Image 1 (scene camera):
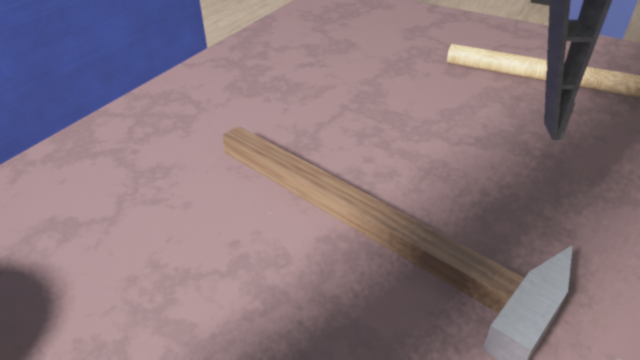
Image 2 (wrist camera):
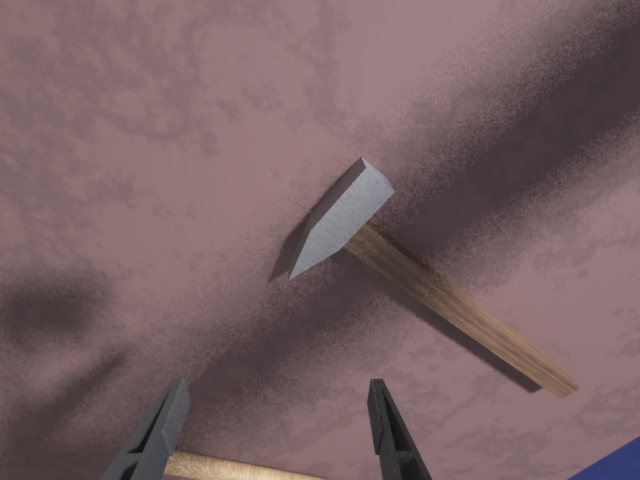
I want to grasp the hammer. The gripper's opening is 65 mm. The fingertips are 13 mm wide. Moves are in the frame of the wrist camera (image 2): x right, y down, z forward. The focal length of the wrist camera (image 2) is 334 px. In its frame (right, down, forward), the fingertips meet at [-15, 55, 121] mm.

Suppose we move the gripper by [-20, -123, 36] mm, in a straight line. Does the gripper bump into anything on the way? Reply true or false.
false
